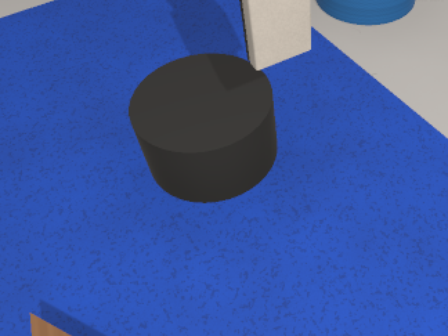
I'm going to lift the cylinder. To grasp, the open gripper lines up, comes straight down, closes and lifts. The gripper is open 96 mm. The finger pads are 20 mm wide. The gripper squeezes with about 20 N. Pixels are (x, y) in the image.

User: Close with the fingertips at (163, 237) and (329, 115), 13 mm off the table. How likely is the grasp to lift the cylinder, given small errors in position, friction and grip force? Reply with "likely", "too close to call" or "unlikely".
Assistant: unlikely
